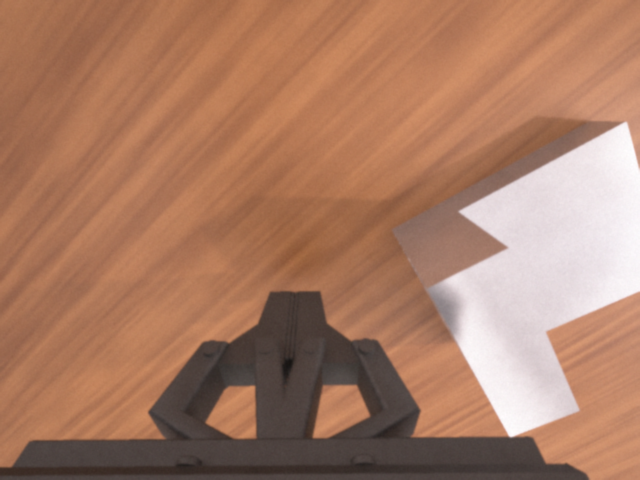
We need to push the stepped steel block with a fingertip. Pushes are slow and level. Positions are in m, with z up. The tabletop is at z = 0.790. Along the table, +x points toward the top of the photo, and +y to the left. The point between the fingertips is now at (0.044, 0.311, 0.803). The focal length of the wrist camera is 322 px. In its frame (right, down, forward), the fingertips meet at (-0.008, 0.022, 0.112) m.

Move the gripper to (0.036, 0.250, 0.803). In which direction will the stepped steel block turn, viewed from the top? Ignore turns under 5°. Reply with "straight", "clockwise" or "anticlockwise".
anticlockwise
